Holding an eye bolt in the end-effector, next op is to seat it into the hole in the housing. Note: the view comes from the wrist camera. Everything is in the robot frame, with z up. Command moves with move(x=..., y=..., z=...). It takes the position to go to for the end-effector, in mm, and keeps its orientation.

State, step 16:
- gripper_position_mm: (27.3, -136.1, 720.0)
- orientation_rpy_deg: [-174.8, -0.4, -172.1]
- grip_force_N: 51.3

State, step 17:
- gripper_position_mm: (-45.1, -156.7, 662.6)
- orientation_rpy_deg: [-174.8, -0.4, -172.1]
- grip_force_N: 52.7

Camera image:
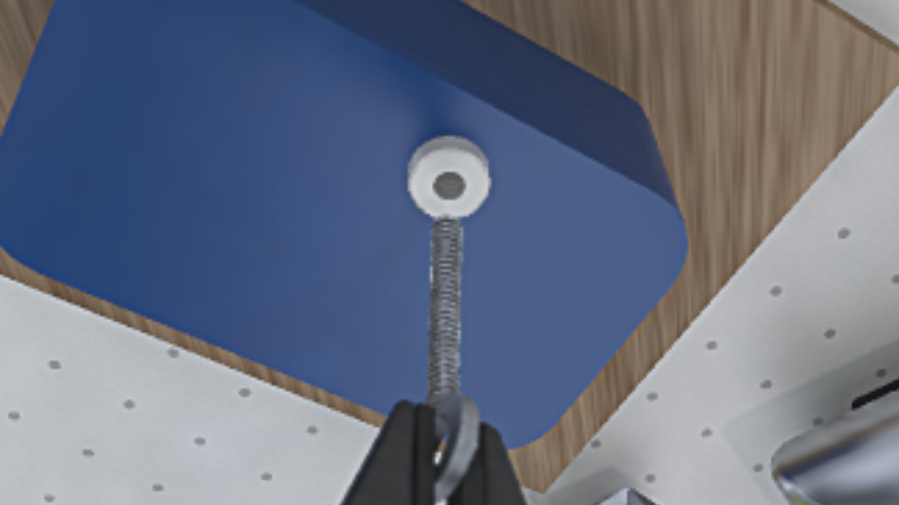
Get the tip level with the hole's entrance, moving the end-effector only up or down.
move(x=-45.1, y=-156.7, z=653.9)

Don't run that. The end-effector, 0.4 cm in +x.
move(x=-41.1, y=-156.7, z=662.6)

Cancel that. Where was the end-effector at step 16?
(27.3, -136.1, 720.0)
